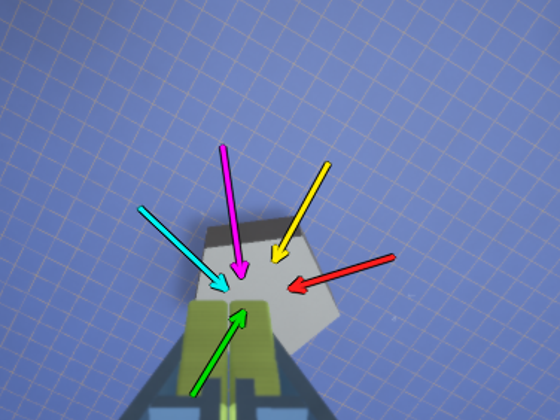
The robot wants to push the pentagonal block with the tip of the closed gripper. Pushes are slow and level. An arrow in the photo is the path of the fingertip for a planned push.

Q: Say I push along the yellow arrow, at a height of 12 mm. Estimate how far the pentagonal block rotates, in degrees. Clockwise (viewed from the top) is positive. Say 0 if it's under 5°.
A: 0
